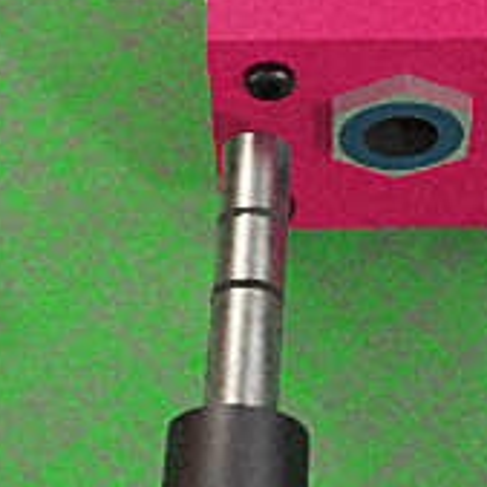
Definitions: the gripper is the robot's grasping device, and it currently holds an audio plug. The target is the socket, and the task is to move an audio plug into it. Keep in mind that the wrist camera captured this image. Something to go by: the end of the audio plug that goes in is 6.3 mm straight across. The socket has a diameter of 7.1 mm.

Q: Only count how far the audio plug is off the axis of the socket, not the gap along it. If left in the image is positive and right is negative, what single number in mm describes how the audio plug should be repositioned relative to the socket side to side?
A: -13 mm

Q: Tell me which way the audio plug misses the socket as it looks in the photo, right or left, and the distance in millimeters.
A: Left, 13 millimeters

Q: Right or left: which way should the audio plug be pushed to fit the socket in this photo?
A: It should be pushed to the right.

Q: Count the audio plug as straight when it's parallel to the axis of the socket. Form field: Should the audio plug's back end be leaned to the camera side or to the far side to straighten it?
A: The back end should be leaned 4.2° to the far side.

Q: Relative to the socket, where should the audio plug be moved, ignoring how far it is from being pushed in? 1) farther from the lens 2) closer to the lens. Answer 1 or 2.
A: 1

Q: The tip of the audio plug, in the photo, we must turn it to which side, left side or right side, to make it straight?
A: left

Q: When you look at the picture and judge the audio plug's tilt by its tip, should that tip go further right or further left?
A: The tip should go further left.

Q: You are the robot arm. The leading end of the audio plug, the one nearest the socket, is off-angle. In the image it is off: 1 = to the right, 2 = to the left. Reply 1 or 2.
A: 1
